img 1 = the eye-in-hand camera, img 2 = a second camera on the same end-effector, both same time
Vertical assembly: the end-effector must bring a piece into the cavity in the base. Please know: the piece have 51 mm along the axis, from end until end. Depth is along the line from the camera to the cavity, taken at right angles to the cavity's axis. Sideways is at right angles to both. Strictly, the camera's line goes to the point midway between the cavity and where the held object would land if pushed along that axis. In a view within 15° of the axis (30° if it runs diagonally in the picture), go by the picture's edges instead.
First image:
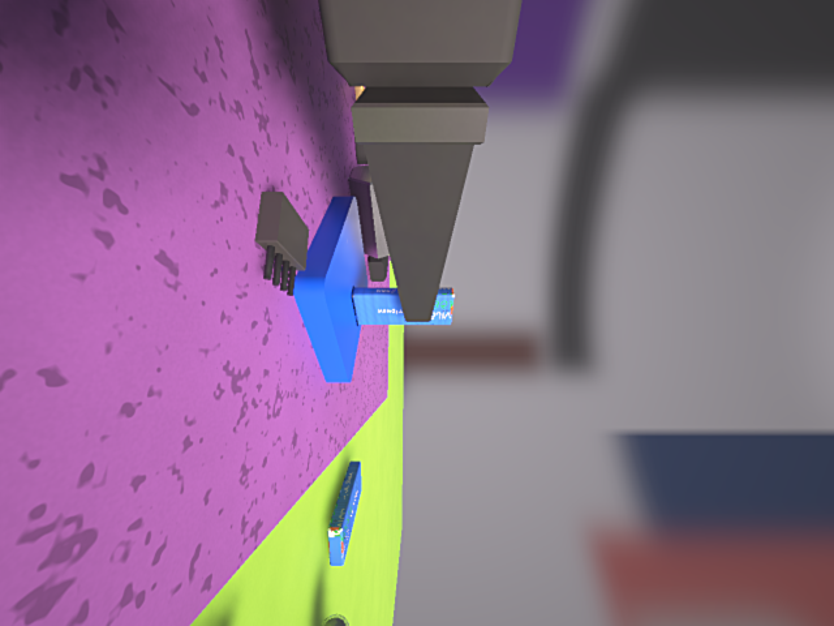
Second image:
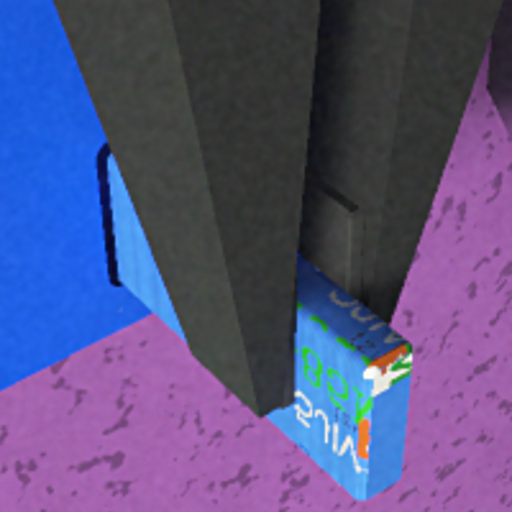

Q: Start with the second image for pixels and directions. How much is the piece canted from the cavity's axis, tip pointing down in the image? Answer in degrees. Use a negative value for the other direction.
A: 0
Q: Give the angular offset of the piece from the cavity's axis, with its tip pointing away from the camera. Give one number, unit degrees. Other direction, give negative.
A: 0
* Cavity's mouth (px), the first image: (355, 306)
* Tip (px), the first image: (355, 306)
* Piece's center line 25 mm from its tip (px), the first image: (402, 306)
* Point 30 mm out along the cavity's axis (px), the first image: (411, 306)
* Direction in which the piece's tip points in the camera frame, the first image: [-1.00, 0.00, 0.00]
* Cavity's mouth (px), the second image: (131, 208)
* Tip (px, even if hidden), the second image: (132, 209)
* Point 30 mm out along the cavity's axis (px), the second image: (270, 327)
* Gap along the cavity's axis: 0 mm
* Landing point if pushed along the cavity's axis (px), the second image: (131, 208)
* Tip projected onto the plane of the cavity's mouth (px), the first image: (355, 306)
